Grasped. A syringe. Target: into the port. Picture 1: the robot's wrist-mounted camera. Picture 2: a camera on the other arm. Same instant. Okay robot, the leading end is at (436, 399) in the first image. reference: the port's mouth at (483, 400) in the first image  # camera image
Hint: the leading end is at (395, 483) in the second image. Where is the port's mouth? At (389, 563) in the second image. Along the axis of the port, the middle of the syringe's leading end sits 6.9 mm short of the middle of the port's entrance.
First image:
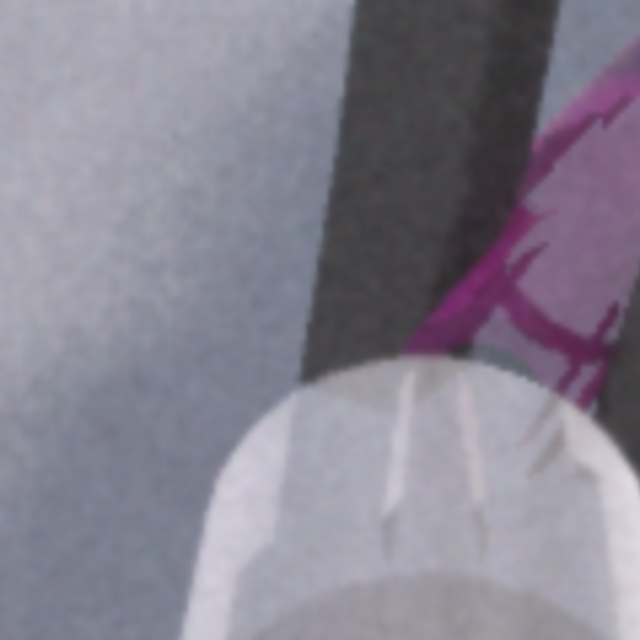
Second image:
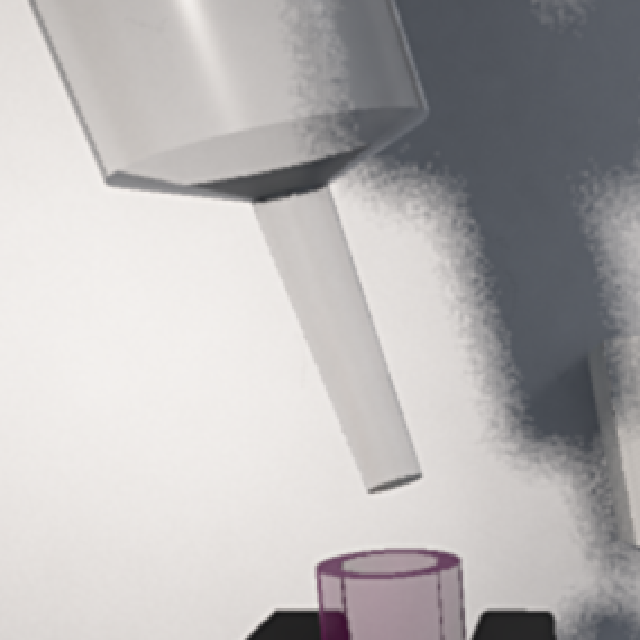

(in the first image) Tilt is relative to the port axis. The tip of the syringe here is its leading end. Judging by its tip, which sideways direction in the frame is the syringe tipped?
Left
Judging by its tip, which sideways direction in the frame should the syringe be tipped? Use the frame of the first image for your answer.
Right
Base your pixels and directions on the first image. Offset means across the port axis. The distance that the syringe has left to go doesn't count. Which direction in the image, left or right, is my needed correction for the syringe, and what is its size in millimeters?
Right, 0.6 mm
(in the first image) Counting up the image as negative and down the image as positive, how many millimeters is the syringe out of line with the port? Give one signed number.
-2.5 mm
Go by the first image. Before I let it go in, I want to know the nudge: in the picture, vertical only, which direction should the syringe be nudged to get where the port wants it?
Down
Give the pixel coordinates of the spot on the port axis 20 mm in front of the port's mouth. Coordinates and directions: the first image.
(390, 521)
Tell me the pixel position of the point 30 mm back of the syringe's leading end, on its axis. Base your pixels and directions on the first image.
(434, 600)
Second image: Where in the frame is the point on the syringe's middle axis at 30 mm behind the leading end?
(244, 70)
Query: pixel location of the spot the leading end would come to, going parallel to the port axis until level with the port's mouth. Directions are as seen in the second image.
(401, 568)
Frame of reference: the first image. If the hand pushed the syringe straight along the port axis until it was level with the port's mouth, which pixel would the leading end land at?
(467, 362)
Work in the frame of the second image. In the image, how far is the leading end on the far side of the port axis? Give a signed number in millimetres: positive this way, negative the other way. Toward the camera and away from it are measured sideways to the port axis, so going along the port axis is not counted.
-2.5
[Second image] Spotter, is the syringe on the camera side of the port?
Yes
